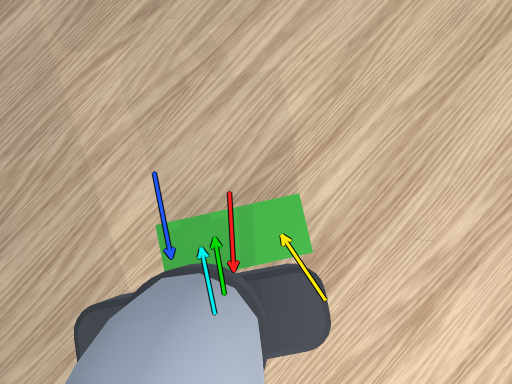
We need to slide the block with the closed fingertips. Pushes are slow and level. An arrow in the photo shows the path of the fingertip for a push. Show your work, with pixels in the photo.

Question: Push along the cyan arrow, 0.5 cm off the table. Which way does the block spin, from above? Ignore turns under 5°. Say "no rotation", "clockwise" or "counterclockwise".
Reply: Center of mass: (235, 239)
Path: (214, 313) to (201, 248)
Looking along the push, its line passes 3.2 cm left of the center of mass.
Pushing on the left turns it clockwise.
Answer: clockwise
